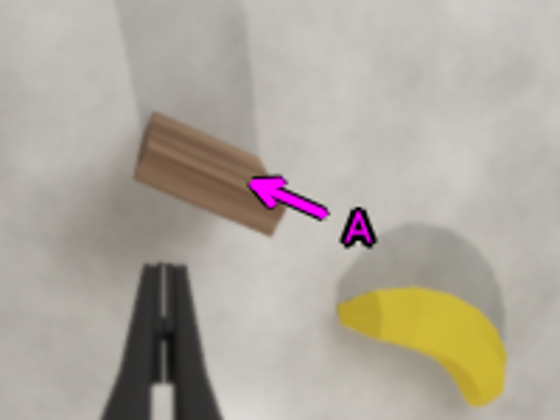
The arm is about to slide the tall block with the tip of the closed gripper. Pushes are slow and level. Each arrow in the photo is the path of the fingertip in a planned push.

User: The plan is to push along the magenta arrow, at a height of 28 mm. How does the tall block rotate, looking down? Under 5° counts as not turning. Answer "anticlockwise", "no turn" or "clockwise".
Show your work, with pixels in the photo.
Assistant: The push goes from (322, 213) to (255, 184).
In the photo, it goes mostly left.
The center of mass is at (205, 166). Projected to the push's height, it's at (204, 161).
The push's line passes through the center of mass.
Pushing left, through the center of mass, slides it with almost no turn.
Answer: no turn
